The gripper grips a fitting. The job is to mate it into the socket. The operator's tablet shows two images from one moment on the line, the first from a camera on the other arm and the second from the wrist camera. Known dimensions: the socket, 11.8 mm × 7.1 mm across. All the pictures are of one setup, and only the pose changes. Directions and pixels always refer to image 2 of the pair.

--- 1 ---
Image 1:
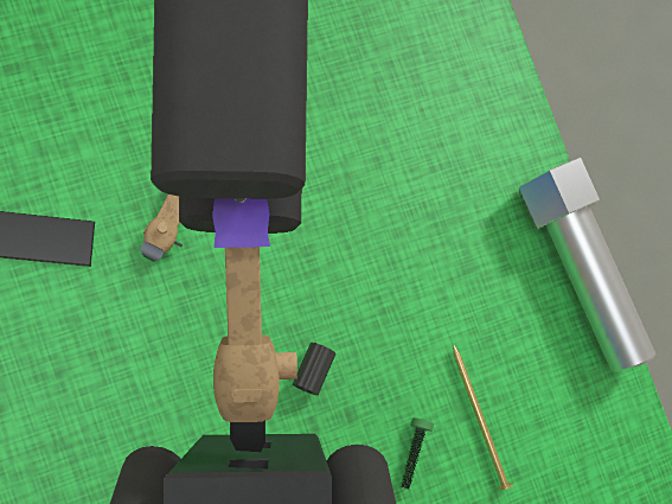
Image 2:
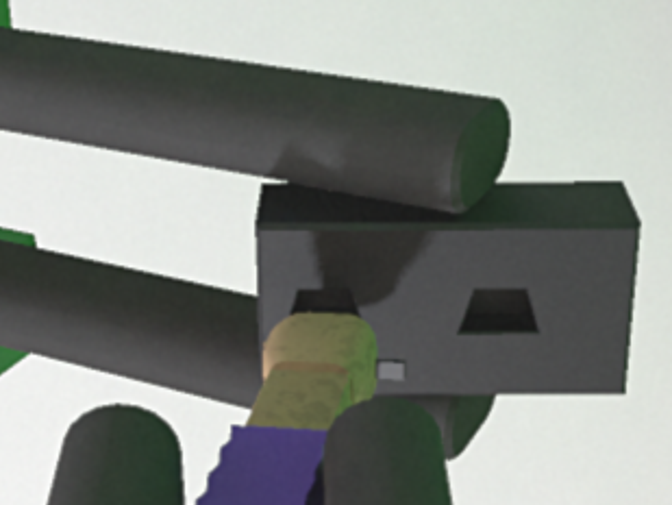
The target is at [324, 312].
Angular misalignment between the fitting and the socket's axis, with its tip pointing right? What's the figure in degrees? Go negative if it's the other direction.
+10

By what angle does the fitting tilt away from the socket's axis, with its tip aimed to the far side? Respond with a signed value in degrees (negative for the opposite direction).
0

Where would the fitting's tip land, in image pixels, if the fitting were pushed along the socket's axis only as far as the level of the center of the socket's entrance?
[338, 311]

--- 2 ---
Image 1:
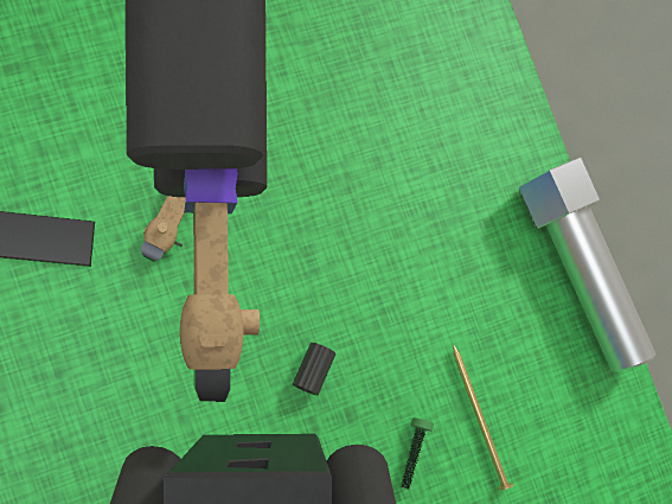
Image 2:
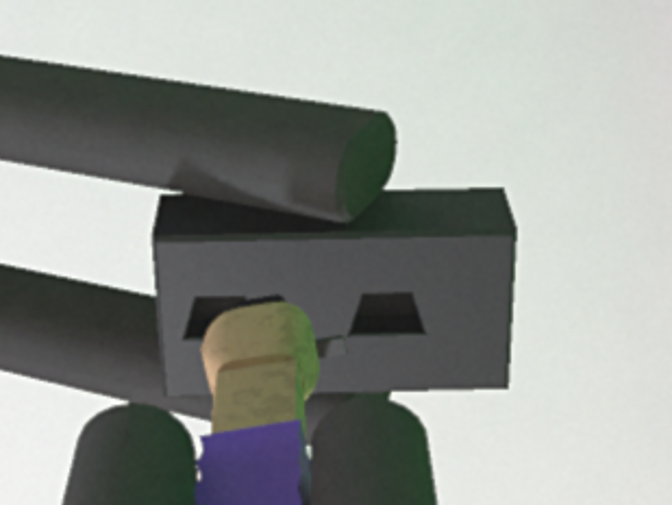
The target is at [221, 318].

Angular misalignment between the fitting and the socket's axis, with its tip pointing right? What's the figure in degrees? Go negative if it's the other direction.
0

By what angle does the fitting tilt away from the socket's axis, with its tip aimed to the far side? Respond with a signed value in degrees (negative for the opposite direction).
0

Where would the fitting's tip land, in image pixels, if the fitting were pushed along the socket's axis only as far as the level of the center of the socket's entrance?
[264, 275]

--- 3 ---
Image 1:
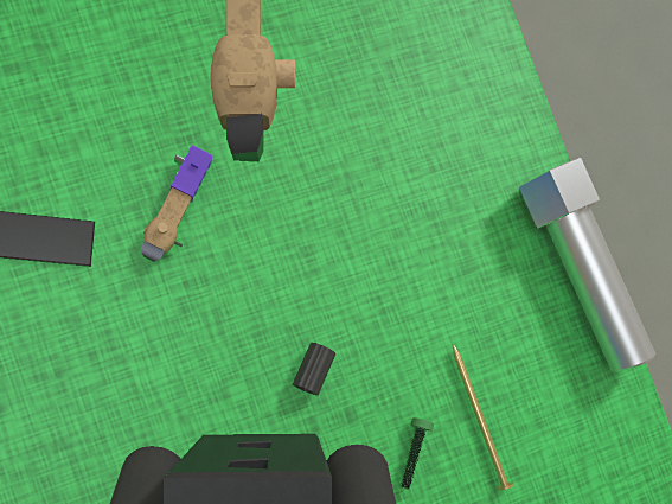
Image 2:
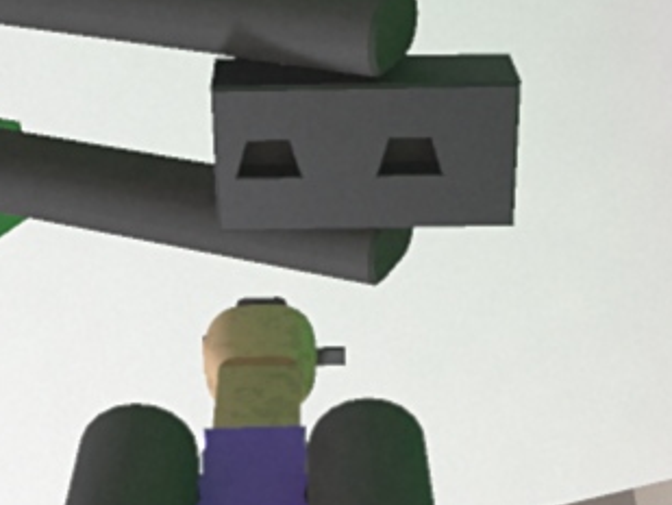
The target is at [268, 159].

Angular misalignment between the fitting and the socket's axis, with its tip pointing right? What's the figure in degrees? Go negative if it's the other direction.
0

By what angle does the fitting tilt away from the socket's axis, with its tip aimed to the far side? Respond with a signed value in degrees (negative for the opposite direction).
0

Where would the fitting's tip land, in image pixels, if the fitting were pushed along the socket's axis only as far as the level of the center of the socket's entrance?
[268, 159]

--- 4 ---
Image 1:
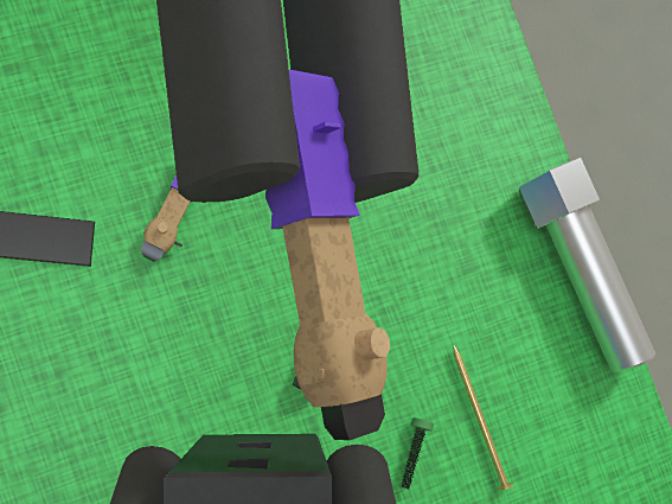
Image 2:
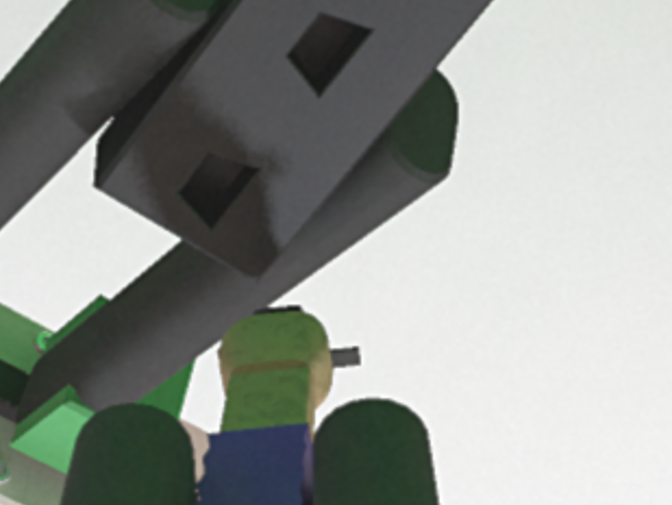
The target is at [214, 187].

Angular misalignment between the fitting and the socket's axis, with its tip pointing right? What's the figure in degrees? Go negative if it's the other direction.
+7

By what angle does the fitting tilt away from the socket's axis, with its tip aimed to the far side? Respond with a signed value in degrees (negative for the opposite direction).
+6

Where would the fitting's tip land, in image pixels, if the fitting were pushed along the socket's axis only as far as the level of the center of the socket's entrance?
[278, 298]
